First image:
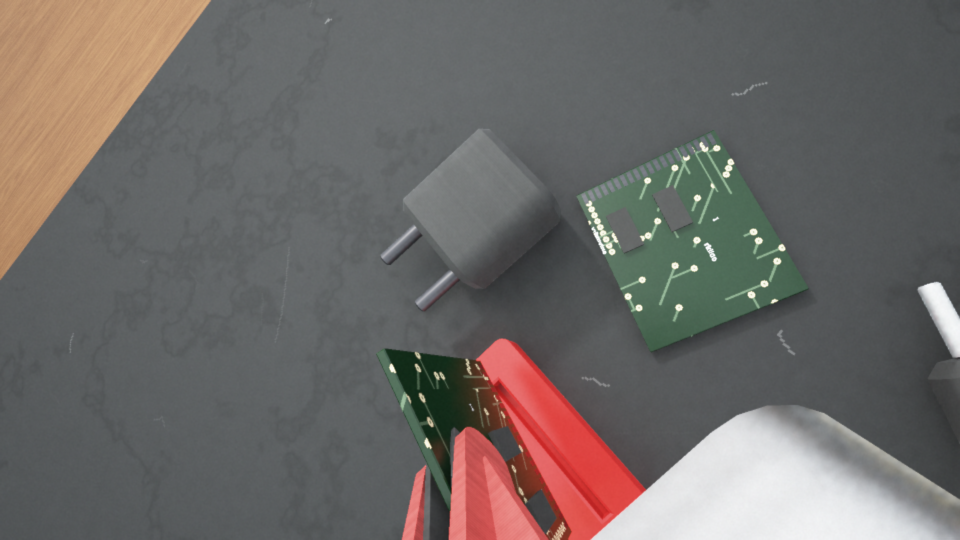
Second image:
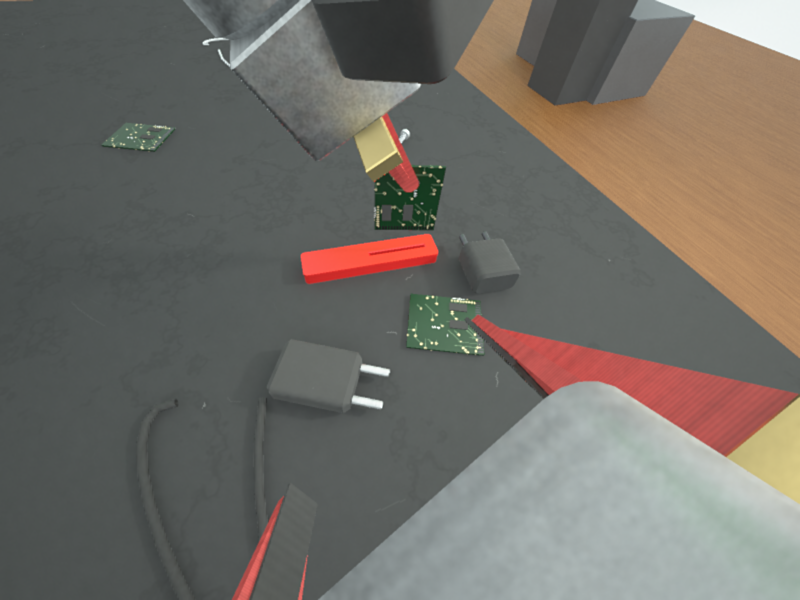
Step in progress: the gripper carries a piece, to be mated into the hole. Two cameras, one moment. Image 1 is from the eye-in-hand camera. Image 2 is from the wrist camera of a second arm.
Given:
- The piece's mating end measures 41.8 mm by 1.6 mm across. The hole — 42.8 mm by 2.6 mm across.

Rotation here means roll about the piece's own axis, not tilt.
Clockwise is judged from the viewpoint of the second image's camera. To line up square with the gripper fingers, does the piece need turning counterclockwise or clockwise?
counterclockwise
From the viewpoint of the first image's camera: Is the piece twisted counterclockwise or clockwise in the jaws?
clockwise
